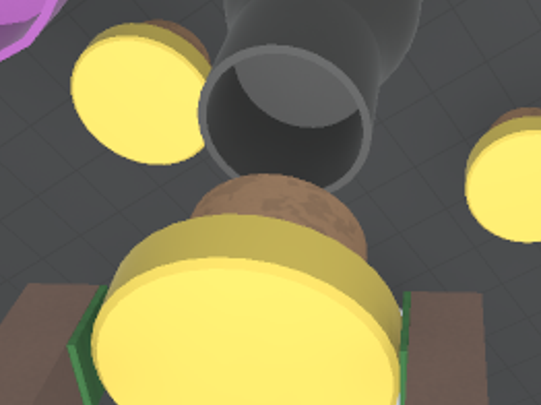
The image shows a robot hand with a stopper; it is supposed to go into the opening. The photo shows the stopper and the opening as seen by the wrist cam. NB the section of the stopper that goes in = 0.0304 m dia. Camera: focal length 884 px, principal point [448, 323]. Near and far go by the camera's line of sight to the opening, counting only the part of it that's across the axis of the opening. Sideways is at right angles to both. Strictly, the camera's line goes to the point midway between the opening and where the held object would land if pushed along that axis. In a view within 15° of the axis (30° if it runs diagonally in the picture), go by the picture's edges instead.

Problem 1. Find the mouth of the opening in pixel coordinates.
[285, 127]
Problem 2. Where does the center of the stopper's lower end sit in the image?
[278, 247]
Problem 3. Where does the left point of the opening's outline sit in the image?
[207, 102]
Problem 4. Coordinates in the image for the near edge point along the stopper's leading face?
[298, 178]
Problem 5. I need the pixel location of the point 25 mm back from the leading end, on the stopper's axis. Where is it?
[252, 359]
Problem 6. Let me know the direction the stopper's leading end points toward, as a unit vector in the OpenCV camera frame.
[0.01, -0.70, 0.72]
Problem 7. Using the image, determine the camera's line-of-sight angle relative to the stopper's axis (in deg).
40.7°
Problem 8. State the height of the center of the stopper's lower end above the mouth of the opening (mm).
41.1 mm
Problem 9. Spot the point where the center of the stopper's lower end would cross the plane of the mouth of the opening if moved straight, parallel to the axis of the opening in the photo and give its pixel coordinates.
[310, 122]
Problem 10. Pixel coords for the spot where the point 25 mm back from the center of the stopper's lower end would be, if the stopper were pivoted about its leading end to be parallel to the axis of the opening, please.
[251, 353]
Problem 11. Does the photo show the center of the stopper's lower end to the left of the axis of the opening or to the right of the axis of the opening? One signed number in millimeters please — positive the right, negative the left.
4.5
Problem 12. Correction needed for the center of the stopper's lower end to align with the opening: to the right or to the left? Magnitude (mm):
Left, 4.5 mm
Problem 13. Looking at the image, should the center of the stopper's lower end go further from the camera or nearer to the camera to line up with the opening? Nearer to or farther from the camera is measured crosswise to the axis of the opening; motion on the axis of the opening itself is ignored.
Further
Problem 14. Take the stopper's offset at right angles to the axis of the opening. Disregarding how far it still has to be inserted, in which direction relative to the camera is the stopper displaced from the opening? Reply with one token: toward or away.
toward
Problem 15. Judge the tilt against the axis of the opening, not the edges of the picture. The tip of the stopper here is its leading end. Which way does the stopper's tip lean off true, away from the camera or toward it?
Toward
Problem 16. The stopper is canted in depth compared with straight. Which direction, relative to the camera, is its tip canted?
Toward the camera
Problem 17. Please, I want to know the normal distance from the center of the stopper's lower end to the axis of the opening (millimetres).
5.3 mm
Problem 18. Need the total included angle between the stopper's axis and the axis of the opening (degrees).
2.7°
